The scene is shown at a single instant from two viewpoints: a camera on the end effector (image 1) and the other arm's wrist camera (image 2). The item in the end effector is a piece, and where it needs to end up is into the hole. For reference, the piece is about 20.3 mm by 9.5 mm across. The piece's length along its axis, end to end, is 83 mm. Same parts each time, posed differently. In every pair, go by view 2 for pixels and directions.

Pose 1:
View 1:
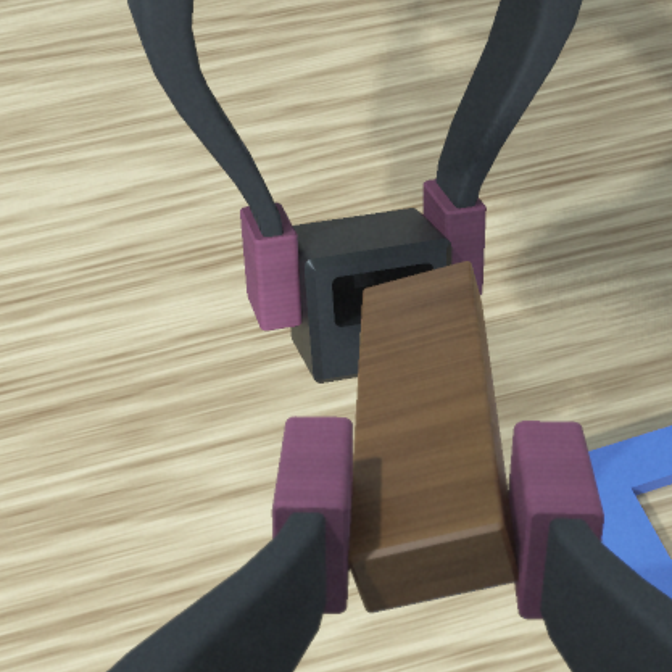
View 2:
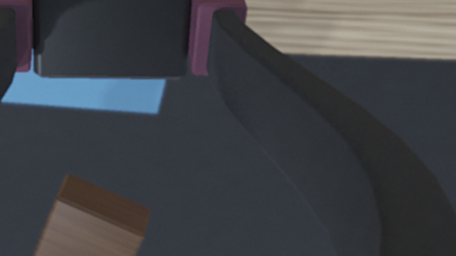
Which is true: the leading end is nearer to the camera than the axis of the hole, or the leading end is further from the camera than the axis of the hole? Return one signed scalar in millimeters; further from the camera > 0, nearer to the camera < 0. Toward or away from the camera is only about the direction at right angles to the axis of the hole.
-11.0
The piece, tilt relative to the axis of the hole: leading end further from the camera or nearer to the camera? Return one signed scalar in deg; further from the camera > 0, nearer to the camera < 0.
-1
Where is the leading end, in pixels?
(104, 202)
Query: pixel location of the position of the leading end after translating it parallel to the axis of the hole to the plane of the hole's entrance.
(108, 87)

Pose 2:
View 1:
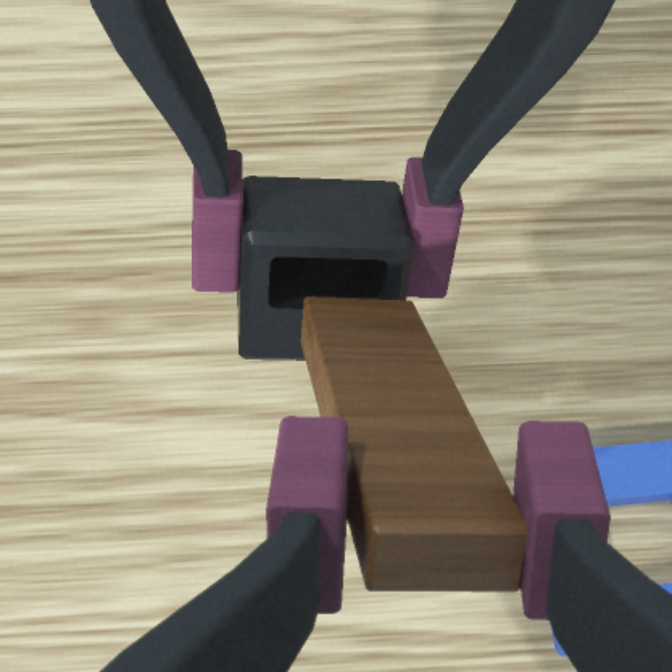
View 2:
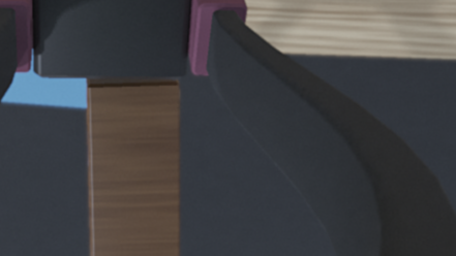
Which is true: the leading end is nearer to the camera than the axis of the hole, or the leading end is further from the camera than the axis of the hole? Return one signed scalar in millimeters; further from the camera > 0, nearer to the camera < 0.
4.1
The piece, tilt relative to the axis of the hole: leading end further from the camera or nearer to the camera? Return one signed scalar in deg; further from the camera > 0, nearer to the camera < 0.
12
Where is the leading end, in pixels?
(131, 76)
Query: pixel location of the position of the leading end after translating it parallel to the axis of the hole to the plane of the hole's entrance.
(132, 50)

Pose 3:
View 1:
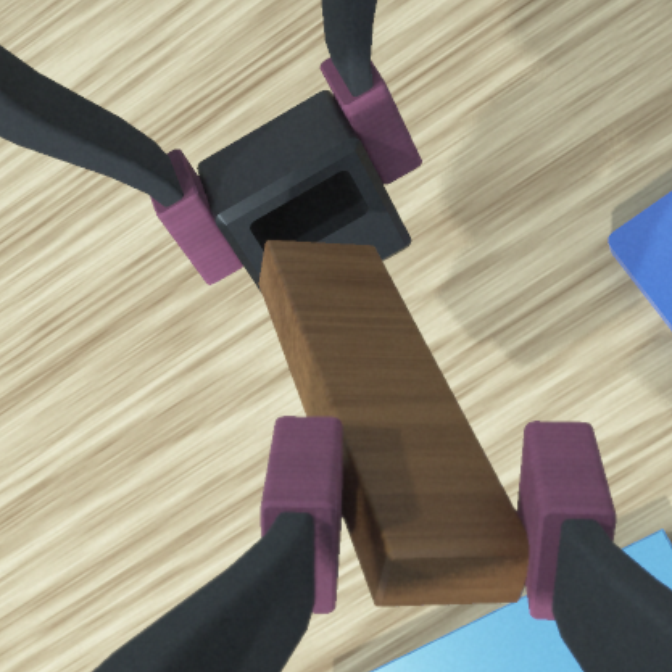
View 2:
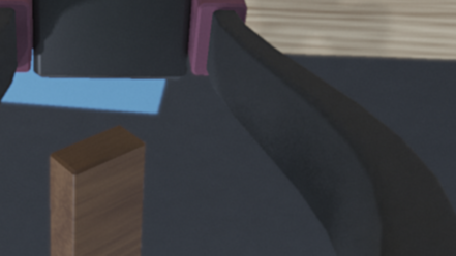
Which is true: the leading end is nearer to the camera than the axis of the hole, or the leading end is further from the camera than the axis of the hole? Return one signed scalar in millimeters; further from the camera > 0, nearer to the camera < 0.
-3.6
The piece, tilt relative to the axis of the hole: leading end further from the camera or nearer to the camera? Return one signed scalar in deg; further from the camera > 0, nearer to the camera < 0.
3
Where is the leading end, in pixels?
(98, 146)
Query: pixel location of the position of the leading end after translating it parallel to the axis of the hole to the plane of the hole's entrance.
(100, 67)

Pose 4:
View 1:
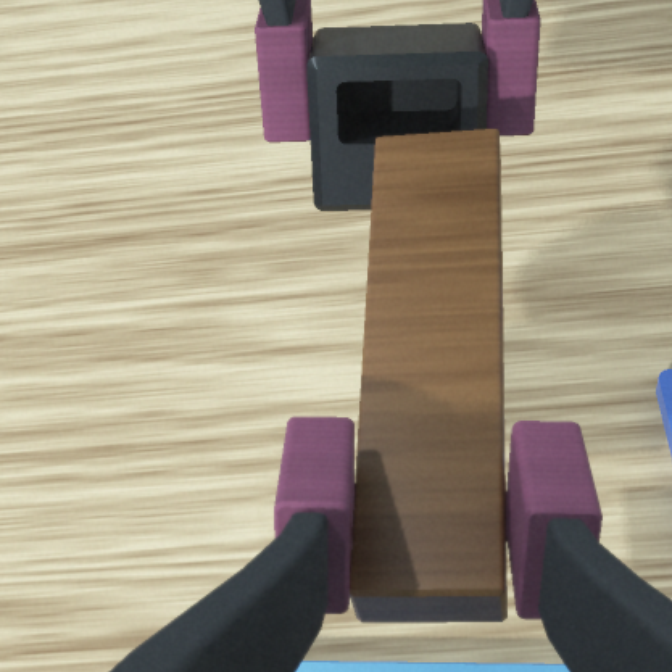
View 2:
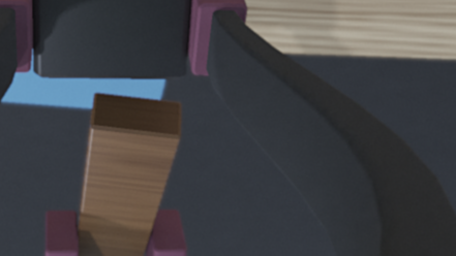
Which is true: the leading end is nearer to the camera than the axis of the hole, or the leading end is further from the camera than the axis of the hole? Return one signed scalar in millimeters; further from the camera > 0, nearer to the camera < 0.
2.7
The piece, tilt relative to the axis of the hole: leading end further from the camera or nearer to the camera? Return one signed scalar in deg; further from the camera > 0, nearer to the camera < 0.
-27
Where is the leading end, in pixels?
(136, 113)
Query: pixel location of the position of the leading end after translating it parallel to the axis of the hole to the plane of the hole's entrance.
(139, 54)

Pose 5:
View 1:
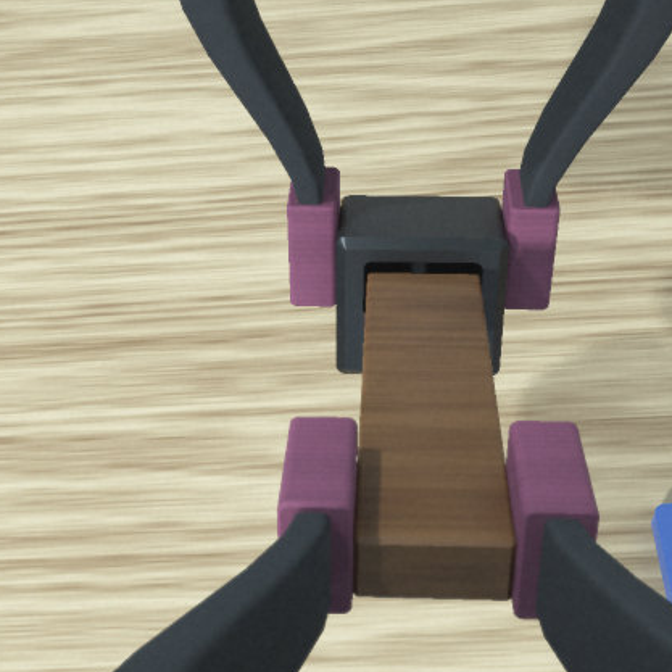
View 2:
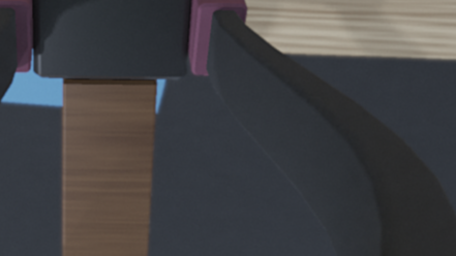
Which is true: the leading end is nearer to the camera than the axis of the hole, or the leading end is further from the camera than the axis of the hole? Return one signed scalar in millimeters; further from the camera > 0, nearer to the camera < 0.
0.0
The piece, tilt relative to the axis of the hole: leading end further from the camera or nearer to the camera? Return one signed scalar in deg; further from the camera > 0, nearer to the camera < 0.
0
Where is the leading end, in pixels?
(109, 70)
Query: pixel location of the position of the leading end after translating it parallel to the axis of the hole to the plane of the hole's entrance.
(109, 59)

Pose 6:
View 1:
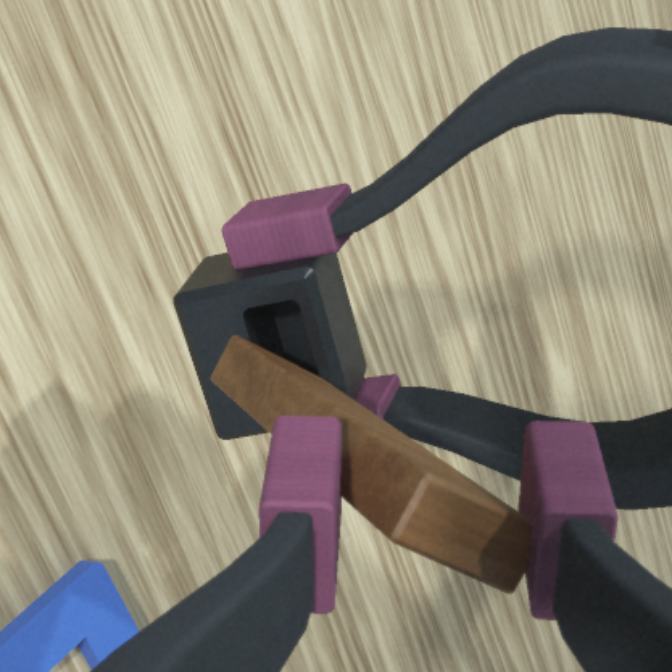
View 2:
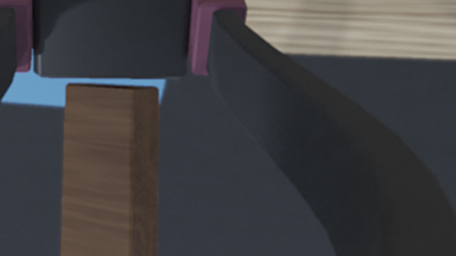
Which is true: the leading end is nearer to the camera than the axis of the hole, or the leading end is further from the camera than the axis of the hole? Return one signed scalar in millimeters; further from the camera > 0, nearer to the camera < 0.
2.3
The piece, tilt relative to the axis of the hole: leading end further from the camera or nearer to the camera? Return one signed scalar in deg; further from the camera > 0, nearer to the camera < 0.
31
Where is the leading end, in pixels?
(111, 84)
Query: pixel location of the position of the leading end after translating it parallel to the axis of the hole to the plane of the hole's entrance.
(112, 54)
